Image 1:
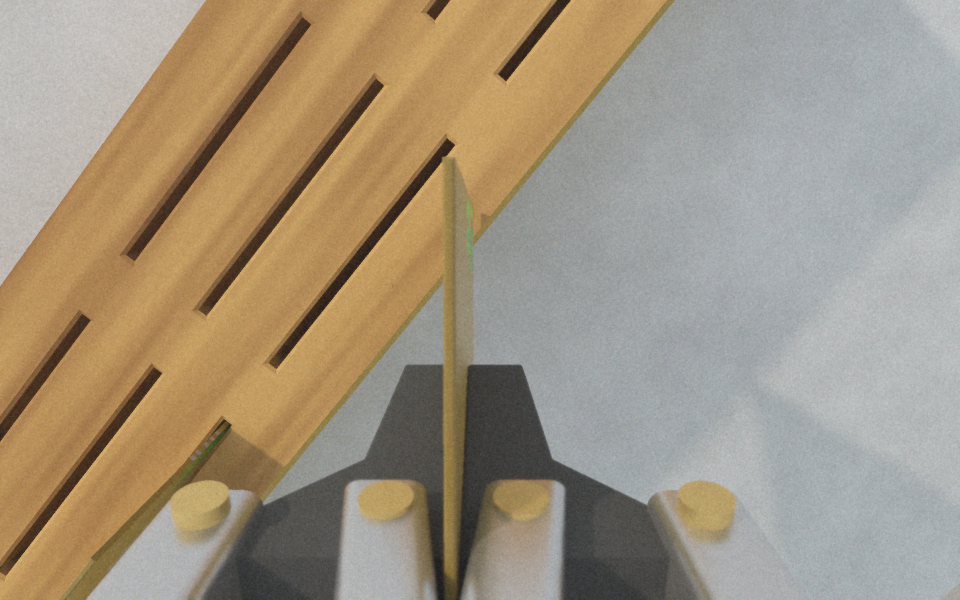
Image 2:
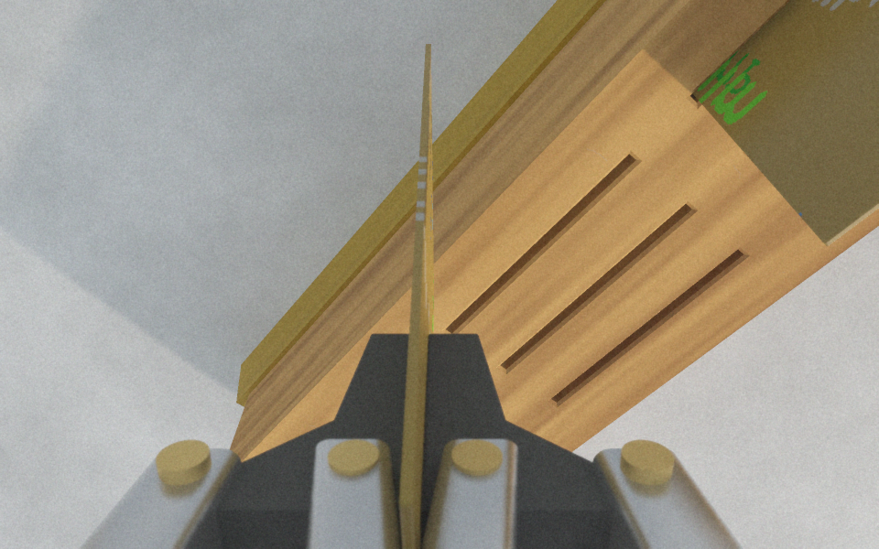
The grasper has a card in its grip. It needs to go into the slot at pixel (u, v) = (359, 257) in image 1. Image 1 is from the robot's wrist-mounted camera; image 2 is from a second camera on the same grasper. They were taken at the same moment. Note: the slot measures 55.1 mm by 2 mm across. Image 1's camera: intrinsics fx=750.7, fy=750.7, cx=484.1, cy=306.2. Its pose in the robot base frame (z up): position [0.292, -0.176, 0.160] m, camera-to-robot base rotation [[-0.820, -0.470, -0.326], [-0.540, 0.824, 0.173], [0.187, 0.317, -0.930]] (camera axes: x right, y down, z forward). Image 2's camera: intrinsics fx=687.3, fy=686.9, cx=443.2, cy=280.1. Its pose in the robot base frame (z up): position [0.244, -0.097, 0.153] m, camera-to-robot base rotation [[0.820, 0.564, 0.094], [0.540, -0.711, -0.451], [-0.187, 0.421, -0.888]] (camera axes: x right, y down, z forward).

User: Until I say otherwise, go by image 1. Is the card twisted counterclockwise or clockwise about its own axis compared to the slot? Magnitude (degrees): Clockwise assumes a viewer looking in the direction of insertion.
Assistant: counterclockwise, 39 degrees
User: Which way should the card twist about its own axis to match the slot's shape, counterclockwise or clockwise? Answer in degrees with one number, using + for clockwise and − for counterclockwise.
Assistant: 39
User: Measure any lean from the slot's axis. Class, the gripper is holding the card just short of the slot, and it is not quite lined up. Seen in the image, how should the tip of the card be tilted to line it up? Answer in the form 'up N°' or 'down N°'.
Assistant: up 5°
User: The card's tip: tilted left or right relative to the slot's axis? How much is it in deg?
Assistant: right, 1 degree
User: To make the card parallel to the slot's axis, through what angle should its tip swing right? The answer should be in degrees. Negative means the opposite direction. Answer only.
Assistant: -1
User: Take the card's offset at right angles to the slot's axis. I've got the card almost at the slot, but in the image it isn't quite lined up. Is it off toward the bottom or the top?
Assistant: bottom
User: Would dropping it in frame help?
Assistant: No
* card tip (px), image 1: (471, 351)
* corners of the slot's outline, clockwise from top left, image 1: (445, 139), (454, 146), (276, 368), (268, 362)
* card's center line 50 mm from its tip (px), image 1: (463, 415)
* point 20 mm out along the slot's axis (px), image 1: (340, 271)
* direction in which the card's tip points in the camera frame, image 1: [0.00, -0.09, 1.00]
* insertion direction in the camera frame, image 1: [-0.01, -0.18, 0.98]
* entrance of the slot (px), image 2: (533, 253)
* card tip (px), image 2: (430, 185)
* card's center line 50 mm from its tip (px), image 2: (424, 382)
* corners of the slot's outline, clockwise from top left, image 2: (446, 330), (628, 156), (635, 162), (453, 334)
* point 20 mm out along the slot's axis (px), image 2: (543, 310)
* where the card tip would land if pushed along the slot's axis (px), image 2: (430, 176)
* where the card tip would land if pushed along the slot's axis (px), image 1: (471, 346)
